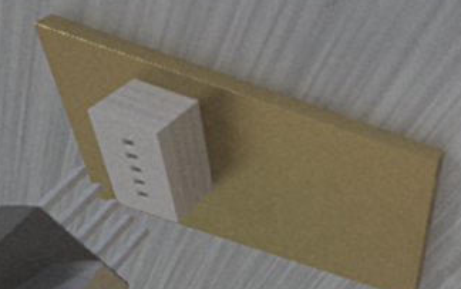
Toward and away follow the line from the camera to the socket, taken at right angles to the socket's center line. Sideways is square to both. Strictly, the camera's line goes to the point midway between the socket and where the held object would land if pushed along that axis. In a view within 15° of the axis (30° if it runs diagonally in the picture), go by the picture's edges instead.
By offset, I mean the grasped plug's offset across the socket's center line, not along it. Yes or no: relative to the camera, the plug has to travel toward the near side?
No
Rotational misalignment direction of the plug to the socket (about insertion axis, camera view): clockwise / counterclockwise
counterclockwise
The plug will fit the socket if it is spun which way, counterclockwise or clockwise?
clockwise
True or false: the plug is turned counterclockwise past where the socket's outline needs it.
True
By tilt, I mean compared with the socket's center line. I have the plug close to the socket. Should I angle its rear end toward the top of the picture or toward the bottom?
Top
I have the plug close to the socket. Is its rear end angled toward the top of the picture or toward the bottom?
Bottom
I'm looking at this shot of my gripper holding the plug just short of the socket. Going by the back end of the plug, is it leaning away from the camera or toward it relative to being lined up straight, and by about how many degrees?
Toward the camera, 2°
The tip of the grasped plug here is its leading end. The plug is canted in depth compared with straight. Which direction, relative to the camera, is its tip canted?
Away from the camera
